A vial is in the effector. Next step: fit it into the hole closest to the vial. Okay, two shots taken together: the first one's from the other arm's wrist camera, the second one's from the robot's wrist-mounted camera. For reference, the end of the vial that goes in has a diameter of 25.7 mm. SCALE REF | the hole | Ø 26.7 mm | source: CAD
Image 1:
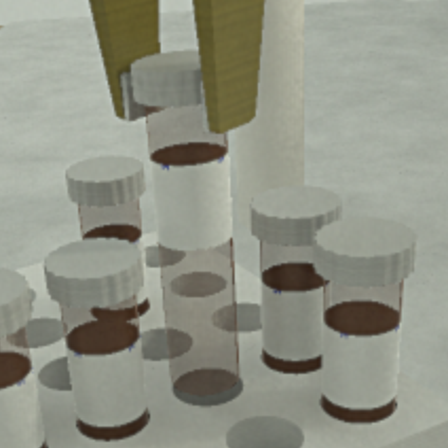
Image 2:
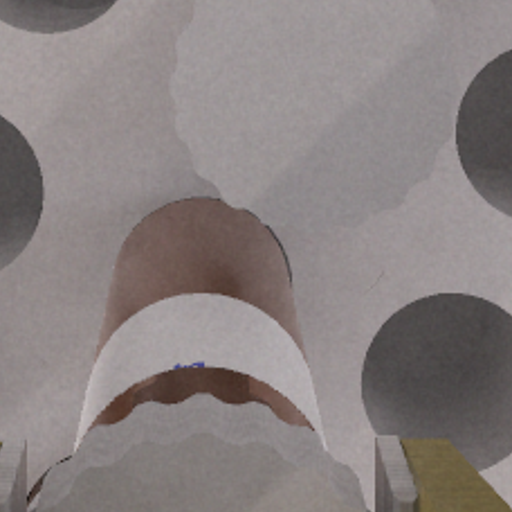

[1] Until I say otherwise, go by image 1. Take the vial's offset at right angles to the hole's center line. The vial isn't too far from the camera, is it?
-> No, it isn't.
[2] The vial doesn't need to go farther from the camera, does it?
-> Yes, it does.
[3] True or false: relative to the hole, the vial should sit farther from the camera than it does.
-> True
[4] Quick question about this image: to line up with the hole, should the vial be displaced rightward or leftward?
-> It should be displaced rightward.
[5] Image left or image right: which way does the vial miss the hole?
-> Image left
